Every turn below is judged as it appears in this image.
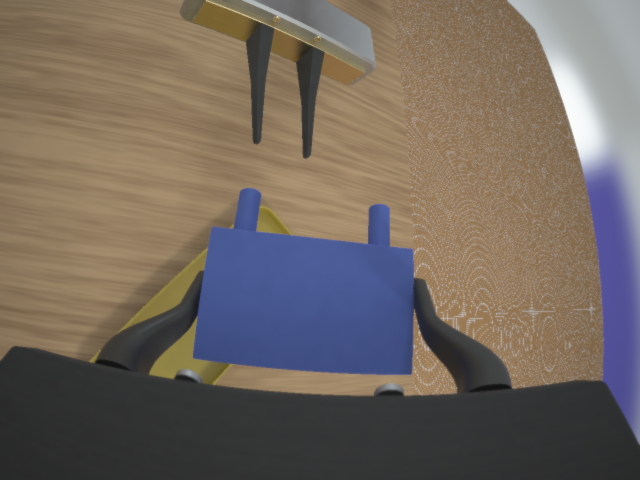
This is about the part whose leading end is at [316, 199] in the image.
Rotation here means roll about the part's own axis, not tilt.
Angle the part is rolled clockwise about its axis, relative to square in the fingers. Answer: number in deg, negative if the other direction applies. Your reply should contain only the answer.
9.7

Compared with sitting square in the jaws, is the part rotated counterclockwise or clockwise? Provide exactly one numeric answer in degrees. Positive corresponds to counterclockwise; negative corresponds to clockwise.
-9.7
